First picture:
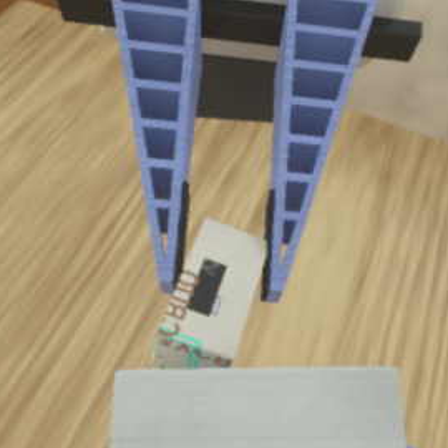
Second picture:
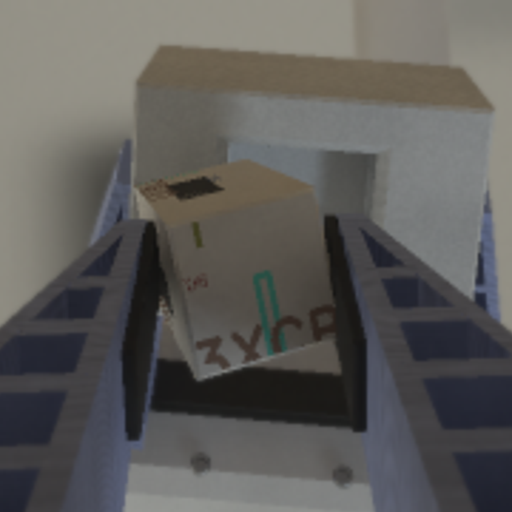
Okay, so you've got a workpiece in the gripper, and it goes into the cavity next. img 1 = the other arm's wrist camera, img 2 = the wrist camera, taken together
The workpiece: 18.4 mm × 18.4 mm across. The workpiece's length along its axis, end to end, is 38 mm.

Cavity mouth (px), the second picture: (297, 223)
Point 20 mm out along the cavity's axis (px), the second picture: (298, 280)
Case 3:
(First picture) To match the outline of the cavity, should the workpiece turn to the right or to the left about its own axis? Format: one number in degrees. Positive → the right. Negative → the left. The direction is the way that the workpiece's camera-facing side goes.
-14
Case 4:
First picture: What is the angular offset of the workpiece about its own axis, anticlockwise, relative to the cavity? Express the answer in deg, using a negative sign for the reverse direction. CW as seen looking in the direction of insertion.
14
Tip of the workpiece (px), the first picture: (189, 363)
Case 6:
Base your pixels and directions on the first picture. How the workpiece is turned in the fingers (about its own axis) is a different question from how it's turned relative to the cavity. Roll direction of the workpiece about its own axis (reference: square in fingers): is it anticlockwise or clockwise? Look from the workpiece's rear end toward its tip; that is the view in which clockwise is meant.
Anticlockwise
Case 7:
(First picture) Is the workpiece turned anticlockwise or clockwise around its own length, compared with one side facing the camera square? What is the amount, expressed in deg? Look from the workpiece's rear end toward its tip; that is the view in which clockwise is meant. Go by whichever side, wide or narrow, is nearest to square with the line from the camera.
0 degrees
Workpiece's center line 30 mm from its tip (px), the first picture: (223, 270)
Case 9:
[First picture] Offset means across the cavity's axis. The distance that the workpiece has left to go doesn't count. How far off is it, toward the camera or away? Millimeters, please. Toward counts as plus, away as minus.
-1.4 mm
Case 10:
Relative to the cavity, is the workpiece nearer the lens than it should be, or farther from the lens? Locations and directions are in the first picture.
Farther
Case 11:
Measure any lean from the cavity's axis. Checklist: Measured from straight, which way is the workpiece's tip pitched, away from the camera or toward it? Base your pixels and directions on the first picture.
The tip is pitched 14° toward the camera.
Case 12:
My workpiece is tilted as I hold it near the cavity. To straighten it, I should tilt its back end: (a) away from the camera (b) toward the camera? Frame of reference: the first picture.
b
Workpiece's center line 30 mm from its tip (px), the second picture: (243, 268)
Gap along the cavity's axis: 5.8 mm
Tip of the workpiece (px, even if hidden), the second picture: (201, 228)
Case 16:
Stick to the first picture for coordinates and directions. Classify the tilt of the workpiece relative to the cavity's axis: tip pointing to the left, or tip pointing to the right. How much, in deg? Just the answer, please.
Left, 16 degrees
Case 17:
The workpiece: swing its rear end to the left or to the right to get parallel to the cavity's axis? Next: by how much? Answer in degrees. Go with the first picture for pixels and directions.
Left, 16 degrees
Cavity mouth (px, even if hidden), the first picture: (252, 385)
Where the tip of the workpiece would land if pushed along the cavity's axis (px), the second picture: (205, 213)
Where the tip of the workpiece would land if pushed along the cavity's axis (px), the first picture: (188, 386)
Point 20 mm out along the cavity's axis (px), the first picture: (251, 307)
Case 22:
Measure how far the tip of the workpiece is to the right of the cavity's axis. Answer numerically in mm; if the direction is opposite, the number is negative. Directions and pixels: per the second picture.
-15.2
